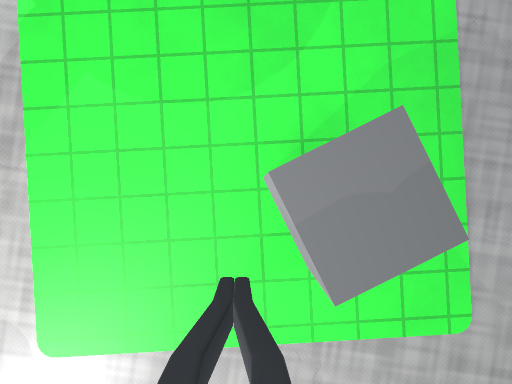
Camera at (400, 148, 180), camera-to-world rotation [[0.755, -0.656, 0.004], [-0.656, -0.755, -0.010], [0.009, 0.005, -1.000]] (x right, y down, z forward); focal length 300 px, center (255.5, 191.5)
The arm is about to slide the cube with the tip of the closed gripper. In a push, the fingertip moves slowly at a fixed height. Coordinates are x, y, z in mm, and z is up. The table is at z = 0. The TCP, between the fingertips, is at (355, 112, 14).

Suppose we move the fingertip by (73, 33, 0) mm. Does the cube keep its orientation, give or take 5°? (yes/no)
no

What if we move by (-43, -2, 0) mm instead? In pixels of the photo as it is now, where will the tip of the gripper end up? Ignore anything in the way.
(179, 345)

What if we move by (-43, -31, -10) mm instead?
(215, 373)

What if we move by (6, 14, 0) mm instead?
(226, 264)

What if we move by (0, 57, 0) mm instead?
(167, 213)

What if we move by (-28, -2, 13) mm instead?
(194, 338)
